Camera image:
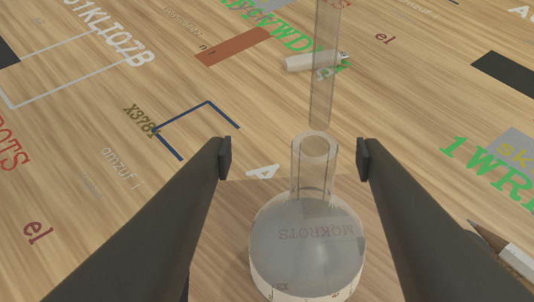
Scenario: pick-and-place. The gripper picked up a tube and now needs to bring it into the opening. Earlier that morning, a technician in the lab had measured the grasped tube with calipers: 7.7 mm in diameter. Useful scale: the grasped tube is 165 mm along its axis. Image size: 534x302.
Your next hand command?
It's lined up and straight, so guide it straight in.
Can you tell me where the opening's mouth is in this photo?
[314, 145]
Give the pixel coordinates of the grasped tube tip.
[319, 123]
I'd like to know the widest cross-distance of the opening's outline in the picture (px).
30 px
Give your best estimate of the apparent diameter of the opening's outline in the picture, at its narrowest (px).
22 px
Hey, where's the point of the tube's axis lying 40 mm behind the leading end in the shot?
[327, 24]
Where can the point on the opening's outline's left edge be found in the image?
[299, 144]
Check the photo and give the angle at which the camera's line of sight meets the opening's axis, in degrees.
44°
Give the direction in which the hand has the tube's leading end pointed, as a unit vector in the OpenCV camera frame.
[0.00, 0.68, 0.73]
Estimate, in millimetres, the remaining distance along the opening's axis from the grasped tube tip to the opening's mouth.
10.4 mm
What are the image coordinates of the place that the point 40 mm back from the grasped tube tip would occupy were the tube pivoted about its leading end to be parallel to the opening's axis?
[327, 24]
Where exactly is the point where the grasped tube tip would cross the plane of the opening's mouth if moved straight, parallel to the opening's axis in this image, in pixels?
[317, 143]
